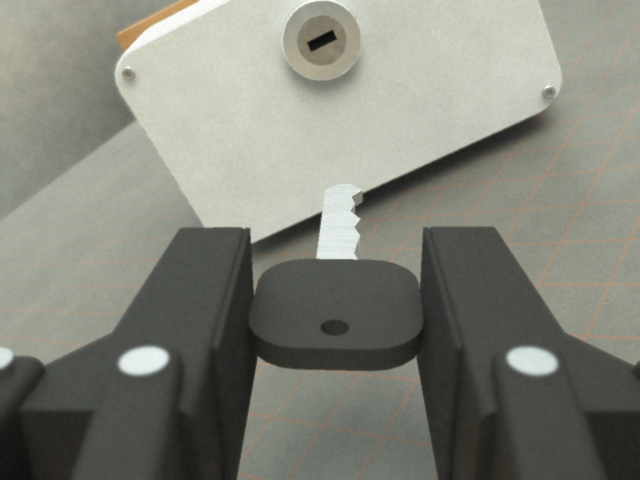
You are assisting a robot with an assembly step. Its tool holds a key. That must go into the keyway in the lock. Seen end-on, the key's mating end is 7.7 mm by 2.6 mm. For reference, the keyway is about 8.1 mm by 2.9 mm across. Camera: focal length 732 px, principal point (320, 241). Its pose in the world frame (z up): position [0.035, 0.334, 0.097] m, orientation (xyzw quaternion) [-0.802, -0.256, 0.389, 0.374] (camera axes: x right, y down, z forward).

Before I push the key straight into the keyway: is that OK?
Not yet. Swing the key's rear end 5° to the right, pivoting on its leading end. Twist it 25° anticlockwise, as seen from its rear end. Move the key 2.1 mm to the left and 16.4 mm toward the top of the picture. Then slide it straight in.
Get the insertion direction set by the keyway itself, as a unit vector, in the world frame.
[-0.80, 0.60, 0.00]
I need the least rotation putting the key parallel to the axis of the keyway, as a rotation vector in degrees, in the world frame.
[1, 1, 5]
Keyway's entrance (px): (321, 40)
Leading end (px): (344, 190)
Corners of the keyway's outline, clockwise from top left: (306, 42), (332, 29), (337, 39), (311, 52)
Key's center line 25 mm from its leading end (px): (341, 246)
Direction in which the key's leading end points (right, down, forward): [0.06, -0.46, 0.89]
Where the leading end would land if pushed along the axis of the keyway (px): (328, 98)
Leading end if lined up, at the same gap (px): (335, 112)
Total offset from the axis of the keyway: 16.5 mm
